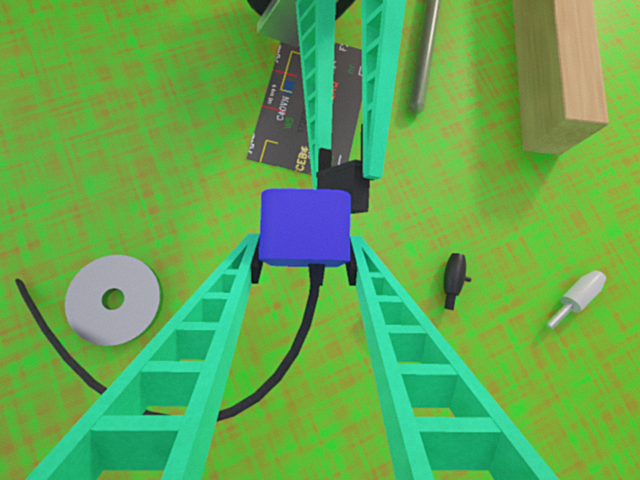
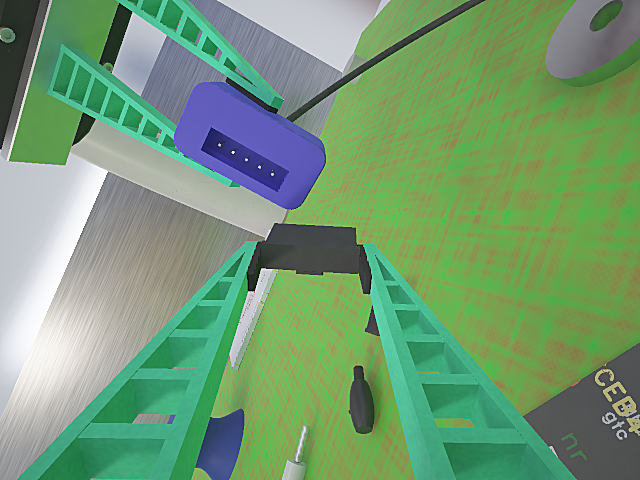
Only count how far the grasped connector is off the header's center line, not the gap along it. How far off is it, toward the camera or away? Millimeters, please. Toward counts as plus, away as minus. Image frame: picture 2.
-15 mm

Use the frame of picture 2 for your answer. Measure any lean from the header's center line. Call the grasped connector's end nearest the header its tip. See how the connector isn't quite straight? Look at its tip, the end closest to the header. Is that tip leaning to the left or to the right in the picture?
Right

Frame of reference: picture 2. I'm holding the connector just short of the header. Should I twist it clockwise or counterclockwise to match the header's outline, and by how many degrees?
Clockwise, 28.3 degrees.

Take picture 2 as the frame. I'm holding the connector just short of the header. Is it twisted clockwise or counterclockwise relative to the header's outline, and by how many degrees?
Counterclockwise, 28.3 degrees.

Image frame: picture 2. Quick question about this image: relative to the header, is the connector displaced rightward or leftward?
It's displaced rightward.

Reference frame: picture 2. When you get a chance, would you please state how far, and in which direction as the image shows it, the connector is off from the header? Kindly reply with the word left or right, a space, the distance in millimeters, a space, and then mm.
right 25 mm

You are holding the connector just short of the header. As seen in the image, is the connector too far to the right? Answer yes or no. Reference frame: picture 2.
Yes
